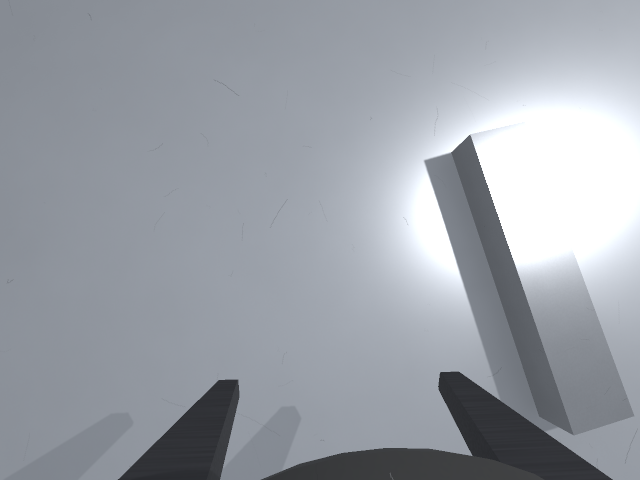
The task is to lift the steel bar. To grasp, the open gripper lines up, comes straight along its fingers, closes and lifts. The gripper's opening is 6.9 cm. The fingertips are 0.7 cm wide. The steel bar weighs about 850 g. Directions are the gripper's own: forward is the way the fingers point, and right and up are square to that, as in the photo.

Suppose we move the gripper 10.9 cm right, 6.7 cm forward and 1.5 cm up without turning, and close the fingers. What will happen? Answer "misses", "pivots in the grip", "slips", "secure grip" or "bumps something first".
secure grip
